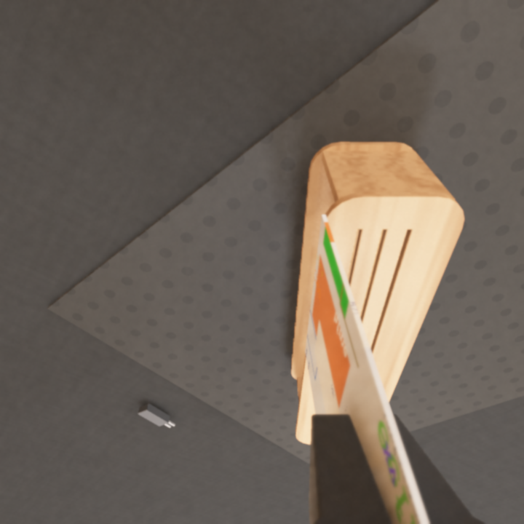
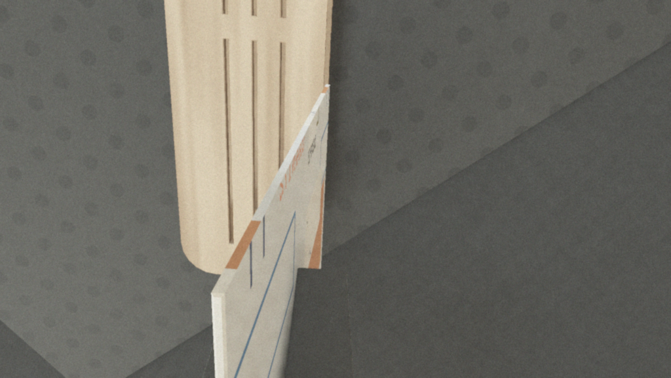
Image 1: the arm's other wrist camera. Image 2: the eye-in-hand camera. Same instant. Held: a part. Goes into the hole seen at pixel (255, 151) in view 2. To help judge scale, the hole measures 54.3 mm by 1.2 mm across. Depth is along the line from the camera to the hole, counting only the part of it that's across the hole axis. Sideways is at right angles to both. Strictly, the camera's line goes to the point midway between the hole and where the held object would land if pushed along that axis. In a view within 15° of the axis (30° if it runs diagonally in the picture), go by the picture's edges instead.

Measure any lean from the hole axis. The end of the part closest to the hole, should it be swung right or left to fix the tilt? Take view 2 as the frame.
It should be swung left.

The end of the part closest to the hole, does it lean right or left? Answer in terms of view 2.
It leans right.

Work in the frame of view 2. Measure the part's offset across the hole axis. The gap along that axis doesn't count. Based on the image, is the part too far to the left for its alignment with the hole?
No

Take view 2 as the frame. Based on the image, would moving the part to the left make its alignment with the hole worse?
No

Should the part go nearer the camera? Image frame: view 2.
Yes
